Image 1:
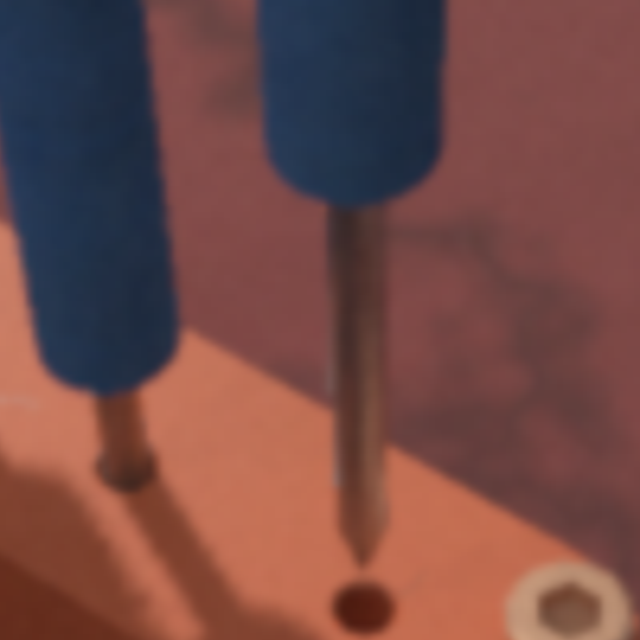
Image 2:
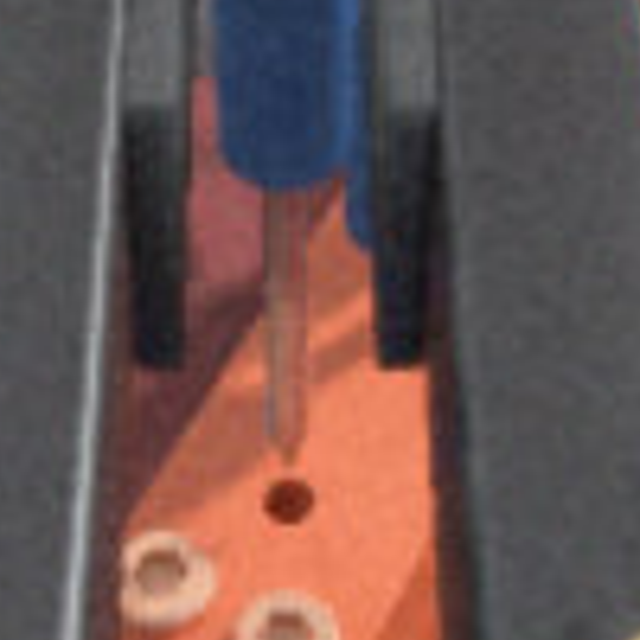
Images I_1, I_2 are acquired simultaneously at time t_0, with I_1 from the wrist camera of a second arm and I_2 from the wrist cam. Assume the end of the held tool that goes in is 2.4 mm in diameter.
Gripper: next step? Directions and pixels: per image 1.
It's lined up and straight, so guide it straight in.

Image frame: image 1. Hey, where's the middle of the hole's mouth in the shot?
(364,608)

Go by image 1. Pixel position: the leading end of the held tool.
(363,568)

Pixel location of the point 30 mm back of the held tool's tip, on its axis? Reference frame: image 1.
(353,117)

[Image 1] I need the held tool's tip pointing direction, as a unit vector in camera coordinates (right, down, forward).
[0.02, 0.56, 0.83]

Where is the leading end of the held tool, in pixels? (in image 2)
(288,468)

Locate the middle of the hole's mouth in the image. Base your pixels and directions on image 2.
(287,500)

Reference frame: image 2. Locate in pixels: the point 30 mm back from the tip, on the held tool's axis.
(284,122)

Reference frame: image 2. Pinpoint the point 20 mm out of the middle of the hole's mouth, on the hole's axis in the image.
(288,285)

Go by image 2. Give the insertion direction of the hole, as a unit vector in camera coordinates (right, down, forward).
[0.00, 0.78, 0.62]

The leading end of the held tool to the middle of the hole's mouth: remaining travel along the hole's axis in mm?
3 mm

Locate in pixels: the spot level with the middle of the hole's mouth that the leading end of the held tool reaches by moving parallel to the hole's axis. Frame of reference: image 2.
(288,500)

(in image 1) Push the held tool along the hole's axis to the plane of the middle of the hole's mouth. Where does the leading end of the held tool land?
(364,607)
